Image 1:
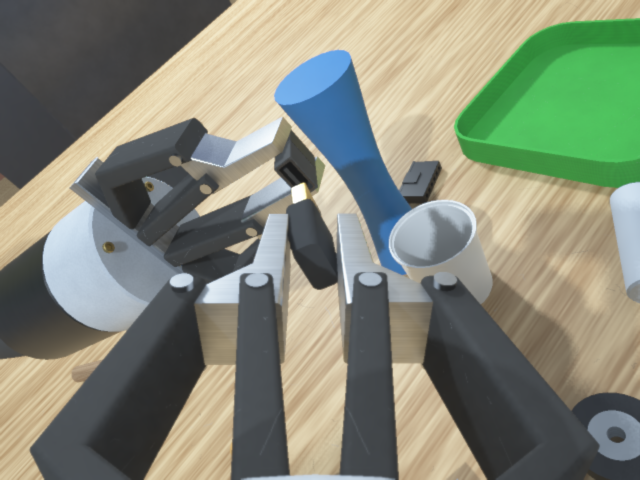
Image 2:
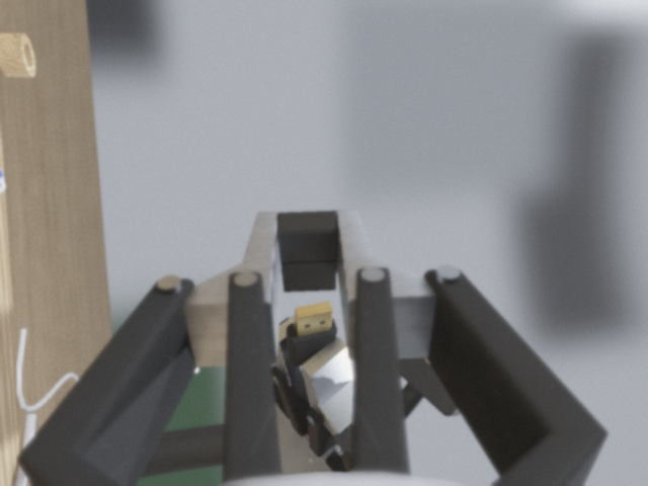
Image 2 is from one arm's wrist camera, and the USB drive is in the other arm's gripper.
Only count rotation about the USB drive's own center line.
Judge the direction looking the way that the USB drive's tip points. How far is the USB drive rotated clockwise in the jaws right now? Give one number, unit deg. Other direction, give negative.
-24
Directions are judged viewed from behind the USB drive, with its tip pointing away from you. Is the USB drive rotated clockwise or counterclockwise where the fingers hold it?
counterclockwise
